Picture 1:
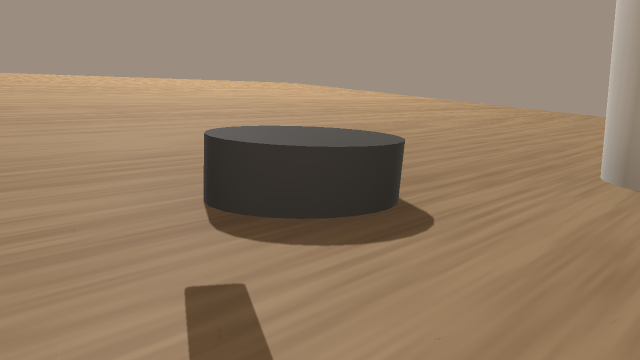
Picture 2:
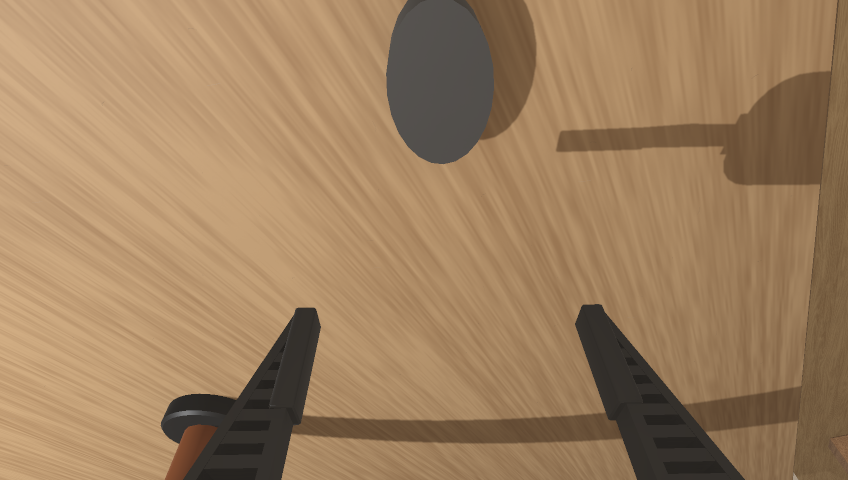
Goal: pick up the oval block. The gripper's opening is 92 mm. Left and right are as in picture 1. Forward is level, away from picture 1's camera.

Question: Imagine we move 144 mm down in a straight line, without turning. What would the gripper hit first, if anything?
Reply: The table
